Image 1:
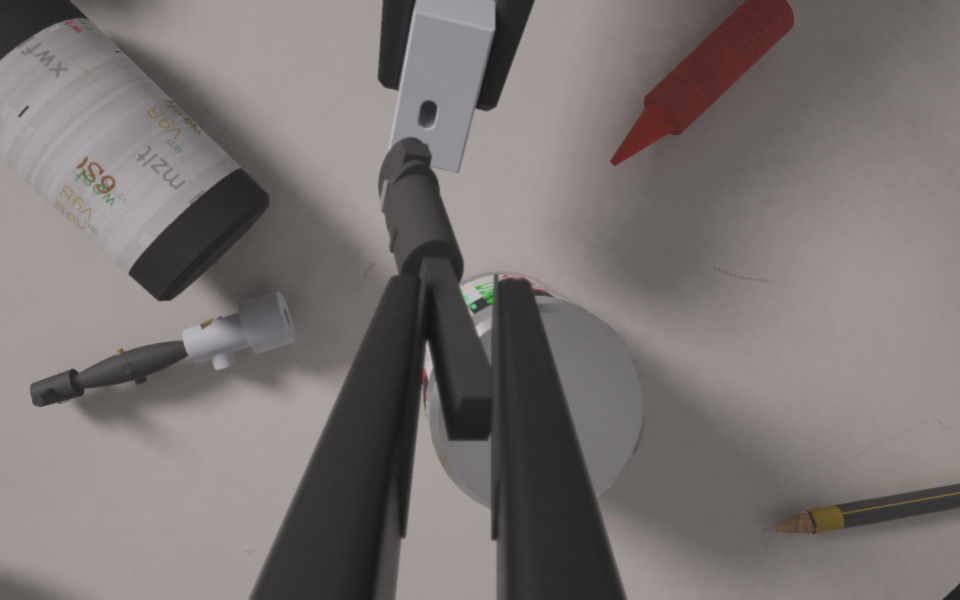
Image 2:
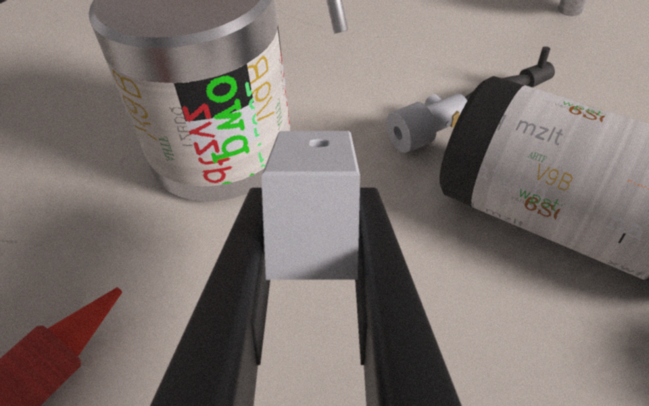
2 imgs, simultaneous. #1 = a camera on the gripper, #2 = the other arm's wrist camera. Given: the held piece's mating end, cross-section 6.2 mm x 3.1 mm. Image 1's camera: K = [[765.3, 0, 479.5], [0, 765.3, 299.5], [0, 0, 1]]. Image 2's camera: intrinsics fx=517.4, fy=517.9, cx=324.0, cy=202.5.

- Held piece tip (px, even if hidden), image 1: [398, 157]
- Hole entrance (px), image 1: [427, 115]
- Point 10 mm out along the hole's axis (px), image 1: [424, 133]
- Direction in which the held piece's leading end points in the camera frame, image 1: [-0.22, -0.61, 0.76]
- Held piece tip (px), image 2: [340, 31]
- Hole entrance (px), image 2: [319, 142]
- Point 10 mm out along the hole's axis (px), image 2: [319, 97]
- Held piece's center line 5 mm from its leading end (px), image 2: [335, 6]
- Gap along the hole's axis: 23.6 mm
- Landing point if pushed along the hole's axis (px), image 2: [339, 142]
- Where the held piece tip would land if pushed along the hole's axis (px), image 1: [408, 112]
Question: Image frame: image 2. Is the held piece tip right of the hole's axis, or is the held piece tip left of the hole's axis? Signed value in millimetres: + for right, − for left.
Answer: 4.6
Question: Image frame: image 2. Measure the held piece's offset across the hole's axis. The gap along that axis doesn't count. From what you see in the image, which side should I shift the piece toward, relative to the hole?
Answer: The left
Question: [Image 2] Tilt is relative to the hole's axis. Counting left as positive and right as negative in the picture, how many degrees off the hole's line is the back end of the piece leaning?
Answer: 13.6°
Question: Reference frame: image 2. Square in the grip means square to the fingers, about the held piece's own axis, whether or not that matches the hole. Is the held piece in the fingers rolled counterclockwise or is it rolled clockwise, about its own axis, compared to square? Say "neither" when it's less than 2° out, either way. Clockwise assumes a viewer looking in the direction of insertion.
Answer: Clockwise
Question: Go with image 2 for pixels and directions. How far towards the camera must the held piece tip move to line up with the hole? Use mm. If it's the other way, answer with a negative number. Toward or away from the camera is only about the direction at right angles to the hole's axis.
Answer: 0.5
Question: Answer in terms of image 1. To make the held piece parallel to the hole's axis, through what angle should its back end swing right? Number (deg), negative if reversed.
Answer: -13.6
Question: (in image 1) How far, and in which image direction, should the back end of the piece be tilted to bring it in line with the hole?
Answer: 13.6° to the left
